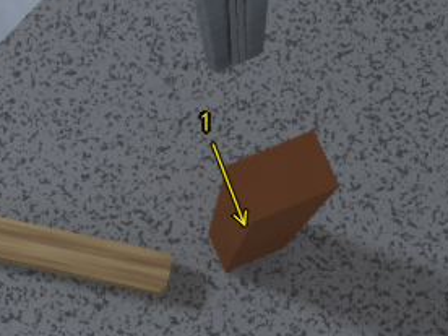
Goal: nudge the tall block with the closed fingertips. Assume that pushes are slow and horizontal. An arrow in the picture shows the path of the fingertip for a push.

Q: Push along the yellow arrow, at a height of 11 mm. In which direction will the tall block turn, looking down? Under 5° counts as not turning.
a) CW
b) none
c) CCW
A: b
